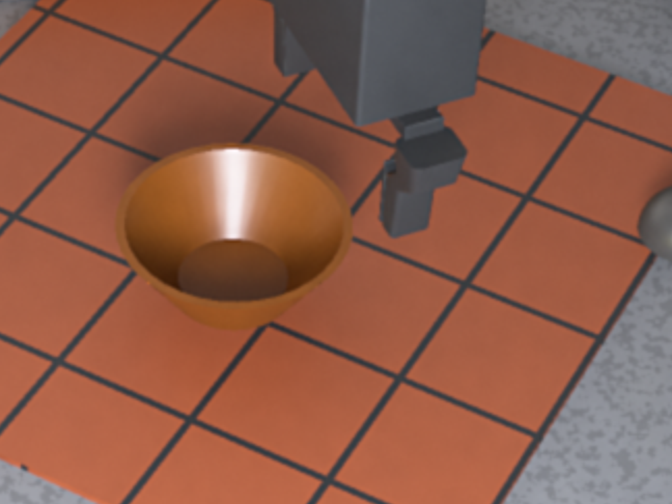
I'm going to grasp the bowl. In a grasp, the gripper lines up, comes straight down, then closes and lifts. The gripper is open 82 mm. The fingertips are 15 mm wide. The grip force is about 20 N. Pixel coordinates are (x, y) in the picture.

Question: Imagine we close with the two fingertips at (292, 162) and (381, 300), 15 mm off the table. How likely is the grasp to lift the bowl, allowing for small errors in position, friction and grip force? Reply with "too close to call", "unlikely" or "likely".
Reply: unlikely
